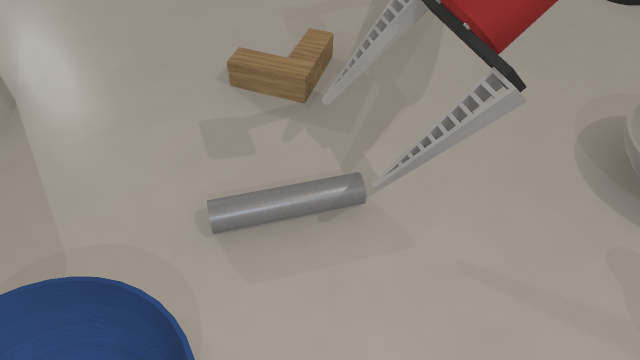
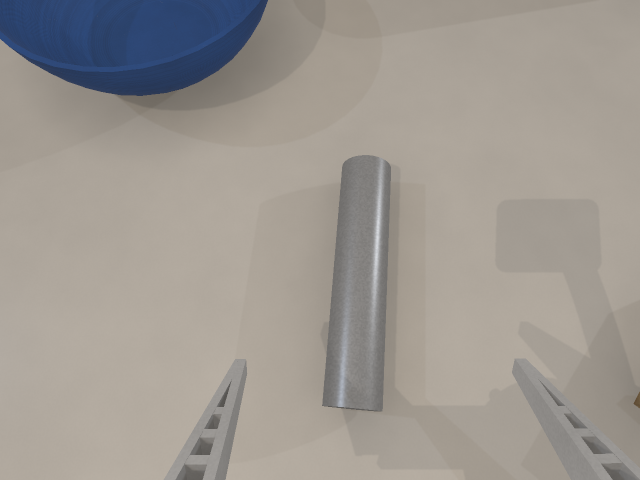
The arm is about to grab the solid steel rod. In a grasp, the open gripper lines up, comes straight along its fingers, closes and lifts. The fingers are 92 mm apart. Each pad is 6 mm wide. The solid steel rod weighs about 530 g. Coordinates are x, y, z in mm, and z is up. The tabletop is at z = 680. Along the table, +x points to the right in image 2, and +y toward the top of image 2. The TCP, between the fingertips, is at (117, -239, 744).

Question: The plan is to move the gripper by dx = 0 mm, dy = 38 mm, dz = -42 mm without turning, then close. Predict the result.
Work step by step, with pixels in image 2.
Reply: Open fingertips: (265, 292) and (462, 291)
Their height above the table: 22 mm
Way in: clear.
The fingers overlap it by 9 mm from their tips.
They meet a corner or a slope.
That's too steep for friction to hold.
Answer: It slips out of the fingers as they lift.
